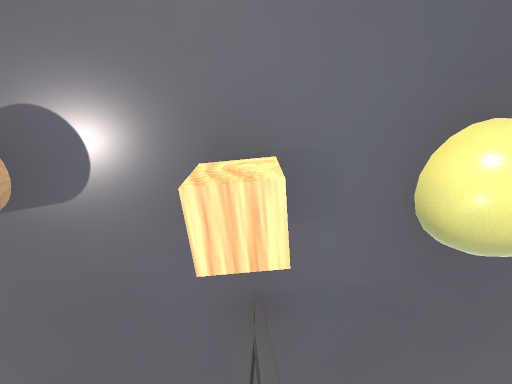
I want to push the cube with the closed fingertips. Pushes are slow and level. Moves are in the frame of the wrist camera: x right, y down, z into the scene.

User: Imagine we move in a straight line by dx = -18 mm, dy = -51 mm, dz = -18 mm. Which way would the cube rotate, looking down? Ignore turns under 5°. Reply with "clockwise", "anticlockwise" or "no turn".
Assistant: clockwise

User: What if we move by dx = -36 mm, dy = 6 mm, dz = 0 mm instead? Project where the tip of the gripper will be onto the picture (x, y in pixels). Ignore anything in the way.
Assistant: (189, 323)
